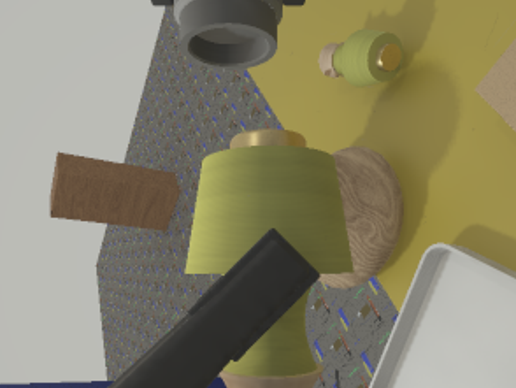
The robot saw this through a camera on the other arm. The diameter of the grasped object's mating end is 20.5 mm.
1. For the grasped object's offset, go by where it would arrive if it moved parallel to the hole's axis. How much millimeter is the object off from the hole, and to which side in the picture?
10.5 mm to the right
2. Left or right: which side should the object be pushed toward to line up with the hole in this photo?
left
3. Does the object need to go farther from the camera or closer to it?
Closer to the camera, by 2.7 mm.
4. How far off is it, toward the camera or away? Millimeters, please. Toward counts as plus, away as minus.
-2.7 mm
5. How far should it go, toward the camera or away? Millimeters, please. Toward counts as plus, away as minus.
+2.7 mm
